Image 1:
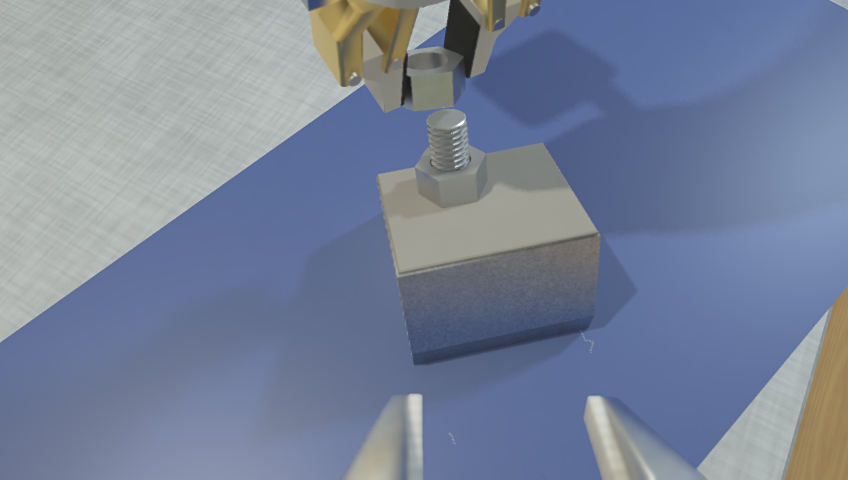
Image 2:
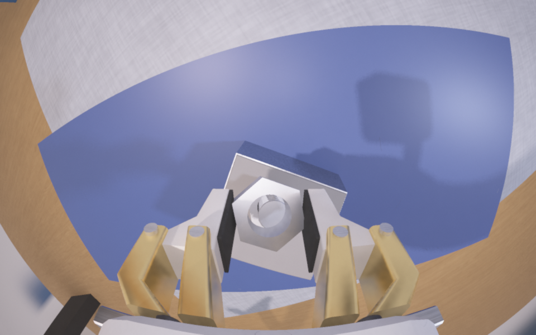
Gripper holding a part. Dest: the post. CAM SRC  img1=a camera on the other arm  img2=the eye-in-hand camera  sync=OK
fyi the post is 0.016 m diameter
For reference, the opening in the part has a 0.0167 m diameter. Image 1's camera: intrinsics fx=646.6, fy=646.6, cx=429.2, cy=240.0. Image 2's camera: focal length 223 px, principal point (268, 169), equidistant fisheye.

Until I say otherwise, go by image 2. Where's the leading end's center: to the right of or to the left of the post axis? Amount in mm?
left, 4 mm

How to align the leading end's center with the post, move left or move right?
right

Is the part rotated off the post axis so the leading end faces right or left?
left

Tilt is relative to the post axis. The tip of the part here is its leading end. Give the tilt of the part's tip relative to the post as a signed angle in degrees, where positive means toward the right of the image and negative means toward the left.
-4°

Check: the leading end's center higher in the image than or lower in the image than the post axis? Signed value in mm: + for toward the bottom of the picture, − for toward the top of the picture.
-5

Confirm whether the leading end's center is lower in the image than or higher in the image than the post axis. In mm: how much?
higher, 5 mm
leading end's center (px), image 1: (427, 95)
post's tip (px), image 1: (446, 118)
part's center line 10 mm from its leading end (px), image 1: (426, 70)
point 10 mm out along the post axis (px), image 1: (443, 94)
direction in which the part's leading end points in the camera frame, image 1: [0.06, 0.80, 0.60]
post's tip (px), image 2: (274, 215)
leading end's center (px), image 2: (266, 209)
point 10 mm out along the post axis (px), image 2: (275, 221)
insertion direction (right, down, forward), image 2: [-0.04, -0.04, 1.00]
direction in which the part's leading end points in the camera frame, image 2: [-0.10, -0.02, 0.99]
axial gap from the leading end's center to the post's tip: 9 mm
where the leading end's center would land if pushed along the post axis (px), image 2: (265, 205)
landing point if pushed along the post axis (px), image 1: (430, 116)
